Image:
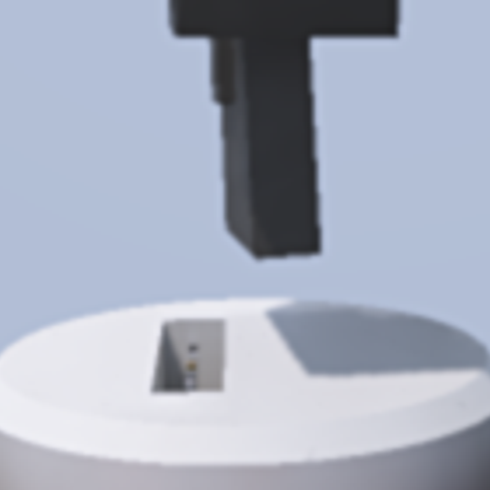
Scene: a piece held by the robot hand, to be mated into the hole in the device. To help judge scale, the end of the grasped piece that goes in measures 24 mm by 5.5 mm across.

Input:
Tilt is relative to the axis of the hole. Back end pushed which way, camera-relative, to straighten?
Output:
Toward the camera.
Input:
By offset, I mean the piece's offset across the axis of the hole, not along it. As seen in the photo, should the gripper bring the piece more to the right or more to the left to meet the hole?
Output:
It should bring it more to the left.
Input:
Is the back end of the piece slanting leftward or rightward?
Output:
It slants leftward.
